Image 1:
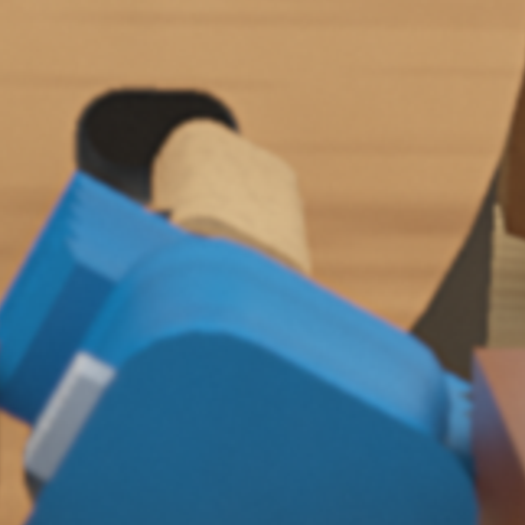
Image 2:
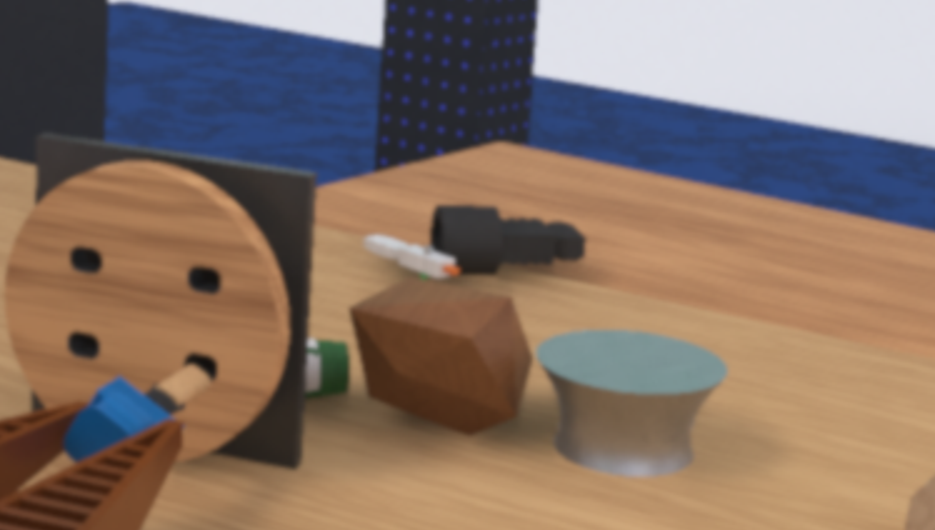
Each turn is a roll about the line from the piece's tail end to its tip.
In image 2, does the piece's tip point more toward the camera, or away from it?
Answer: away
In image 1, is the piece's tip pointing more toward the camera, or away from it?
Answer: away
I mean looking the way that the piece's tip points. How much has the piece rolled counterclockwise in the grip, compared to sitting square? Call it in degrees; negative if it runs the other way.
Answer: -29
